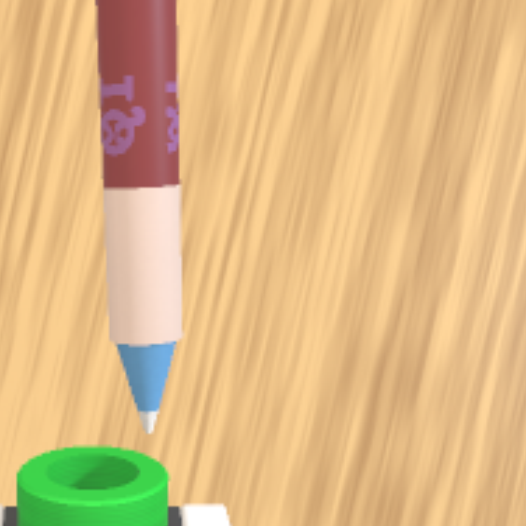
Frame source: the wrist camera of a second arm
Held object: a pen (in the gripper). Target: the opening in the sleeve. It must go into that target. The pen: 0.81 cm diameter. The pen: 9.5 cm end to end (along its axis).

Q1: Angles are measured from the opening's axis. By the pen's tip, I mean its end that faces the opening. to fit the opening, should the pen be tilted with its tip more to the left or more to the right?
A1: left
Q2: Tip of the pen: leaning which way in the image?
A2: Right
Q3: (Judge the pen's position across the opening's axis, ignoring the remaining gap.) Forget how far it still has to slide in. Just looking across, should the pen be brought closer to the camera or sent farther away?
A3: closer
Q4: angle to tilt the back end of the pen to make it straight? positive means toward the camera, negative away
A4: +4.5°
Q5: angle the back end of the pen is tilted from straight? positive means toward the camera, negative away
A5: -4.5°
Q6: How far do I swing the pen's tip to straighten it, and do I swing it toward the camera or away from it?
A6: 4.5°, away from the camera
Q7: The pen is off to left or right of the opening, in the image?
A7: Right
